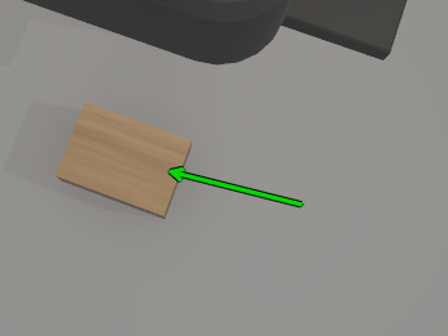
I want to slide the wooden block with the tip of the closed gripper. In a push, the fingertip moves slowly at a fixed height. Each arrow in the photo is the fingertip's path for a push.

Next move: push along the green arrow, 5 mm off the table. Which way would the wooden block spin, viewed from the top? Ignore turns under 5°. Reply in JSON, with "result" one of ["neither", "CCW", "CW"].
{"result": "neither"}

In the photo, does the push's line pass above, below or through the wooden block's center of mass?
Through it

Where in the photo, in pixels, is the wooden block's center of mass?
(125, 161)

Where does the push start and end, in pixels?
From (300, 204) to (171, 171)
